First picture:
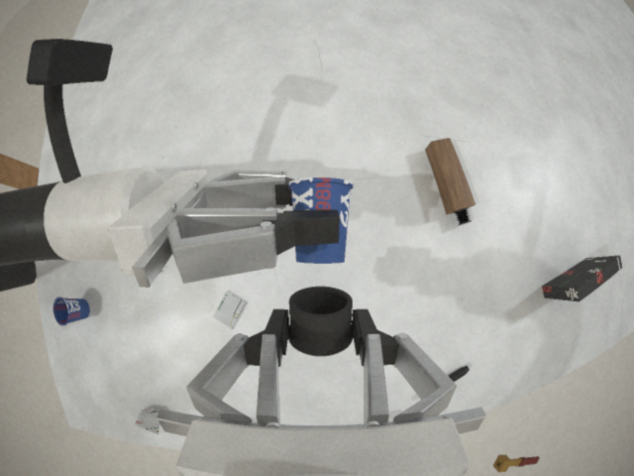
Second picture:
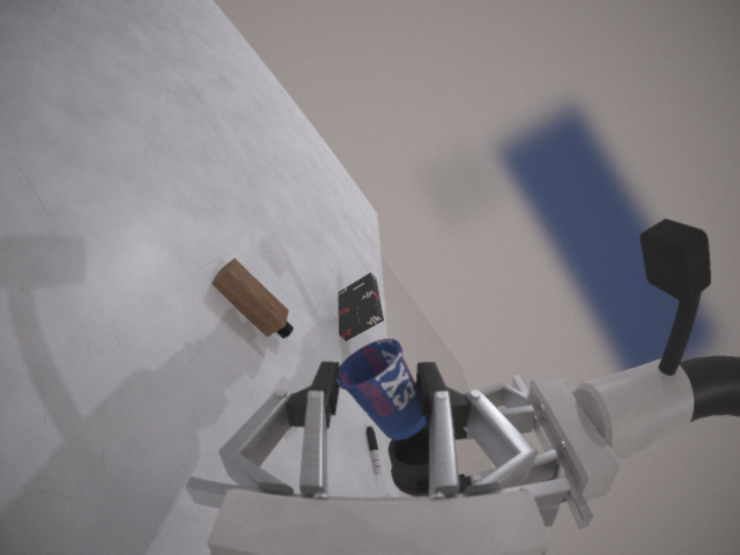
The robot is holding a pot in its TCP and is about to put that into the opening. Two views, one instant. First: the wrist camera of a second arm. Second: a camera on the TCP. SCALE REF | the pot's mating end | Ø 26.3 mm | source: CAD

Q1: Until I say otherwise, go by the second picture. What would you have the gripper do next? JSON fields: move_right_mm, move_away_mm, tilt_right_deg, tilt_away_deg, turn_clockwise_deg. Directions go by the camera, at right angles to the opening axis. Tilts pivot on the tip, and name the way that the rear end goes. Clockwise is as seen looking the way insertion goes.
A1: {"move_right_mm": 4.6, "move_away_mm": -0.1, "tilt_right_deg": 17, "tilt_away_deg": -2, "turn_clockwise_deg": 0}
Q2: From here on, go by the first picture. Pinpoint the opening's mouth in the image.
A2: (320, 300)
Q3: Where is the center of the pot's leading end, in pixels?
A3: (320, 261)
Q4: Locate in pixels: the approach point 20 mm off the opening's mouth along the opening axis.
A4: (320, 267)
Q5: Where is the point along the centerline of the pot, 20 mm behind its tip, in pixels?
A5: (320, 224)
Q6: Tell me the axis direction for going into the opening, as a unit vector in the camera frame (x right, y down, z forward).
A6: [0.00, 0.96, 0.29]
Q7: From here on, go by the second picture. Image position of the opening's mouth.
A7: (419, 445)
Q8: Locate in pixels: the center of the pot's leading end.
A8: (405, 420)
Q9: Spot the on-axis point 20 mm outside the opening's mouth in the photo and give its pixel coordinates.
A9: (414, 420)
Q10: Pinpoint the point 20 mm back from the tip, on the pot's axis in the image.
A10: (388, 394)
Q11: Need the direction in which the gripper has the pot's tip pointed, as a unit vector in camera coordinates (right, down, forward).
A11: [0.48, 0.84, 0.25]
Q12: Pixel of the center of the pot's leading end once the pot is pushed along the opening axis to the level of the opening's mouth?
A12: (410, 447)
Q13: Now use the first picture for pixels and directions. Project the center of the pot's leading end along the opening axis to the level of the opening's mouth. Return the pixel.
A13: (320, 296)
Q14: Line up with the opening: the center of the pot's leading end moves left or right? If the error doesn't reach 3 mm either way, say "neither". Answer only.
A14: neither
